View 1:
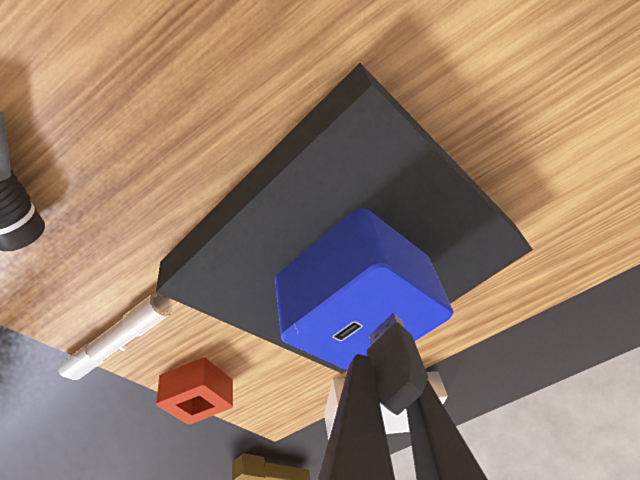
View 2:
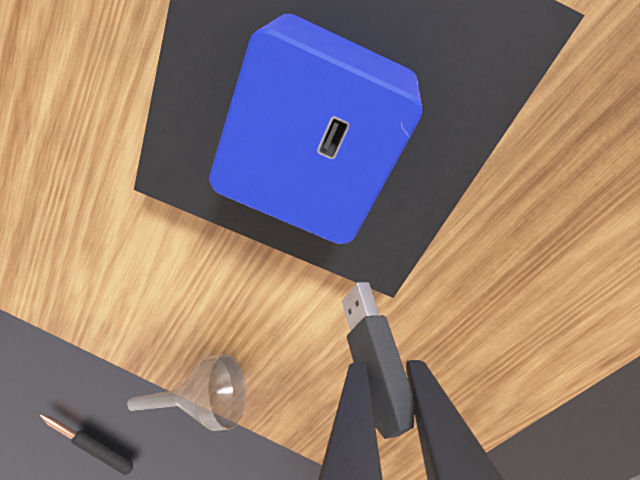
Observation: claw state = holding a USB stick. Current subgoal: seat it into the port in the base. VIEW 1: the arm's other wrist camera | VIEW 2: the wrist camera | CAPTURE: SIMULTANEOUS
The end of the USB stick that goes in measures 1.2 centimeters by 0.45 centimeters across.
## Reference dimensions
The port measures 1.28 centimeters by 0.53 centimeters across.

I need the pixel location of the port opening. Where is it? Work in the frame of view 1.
(347, 331)
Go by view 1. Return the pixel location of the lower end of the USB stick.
(385, 328)
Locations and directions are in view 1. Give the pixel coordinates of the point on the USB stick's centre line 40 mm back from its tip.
(401, 390)
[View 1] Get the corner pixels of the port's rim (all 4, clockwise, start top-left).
(333, 336), (354, 321), (361, 326), (341, 340)
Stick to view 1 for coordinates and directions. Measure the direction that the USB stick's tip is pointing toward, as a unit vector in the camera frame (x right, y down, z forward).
[0.04, -0.22, 0.98]
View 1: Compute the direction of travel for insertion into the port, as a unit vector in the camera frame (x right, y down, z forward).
[-0.15, -0.67, 0.73]
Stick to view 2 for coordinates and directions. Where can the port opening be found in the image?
(333, 138)
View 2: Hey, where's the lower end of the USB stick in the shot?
(354, 291)
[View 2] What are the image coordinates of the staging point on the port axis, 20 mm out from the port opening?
(325, 162)
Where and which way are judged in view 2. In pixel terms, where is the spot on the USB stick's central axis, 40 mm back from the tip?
(394, 418)
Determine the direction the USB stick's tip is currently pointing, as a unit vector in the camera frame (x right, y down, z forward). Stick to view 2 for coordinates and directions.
[-0.23, -0.81, 0.53]
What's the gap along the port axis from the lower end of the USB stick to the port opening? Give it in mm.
29.7 mm
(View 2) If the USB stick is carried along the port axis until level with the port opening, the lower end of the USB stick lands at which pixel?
(360, 241)
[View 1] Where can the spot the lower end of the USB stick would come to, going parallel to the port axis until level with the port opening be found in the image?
(366, 266)
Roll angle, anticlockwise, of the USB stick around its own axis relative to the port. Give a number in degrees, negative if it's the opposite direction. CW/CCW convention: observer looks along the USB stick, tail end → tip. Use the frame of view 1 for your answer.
0.8
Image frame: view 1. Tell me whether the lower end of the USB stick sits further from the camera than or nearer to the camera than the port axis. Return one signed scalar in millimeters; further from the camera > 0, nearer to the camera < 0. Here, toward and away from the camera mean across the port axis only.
-38.7
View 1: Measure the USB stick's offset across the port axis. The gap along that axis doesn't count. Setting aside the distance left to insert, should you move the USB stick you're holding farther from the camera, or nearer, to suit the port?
Farther
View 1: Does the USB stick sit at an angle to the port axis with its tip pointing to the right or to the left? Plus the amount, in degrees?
right, 3.0 degrees
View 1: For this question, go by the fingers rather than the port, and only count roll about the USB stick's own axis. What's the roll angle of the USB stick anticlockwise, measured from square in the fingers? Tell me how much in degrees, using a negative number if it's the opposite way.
-23.4
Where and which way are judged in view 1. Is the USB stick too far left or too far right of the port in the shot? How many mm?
Right, 14.6 mm
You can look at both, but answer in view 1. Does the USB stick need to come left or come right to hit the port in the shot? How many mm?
Left, 14.6 mm
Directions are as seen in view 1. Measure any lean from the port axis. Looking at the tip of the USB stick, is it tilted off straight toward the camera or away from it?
Away
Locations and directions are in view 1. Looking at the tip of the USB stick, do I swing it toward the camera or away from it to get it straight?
Toward
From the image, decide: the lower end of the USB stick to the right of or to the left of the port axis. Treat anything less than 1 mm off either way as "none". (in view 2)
right
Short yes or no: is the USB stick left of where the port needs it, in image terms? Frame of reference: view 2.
No
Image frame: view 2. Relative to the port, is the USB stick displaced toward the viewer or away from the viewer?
Away from the viewer
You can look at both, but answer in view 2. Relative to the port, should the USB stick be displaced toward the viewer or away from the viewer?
Toward the viewer
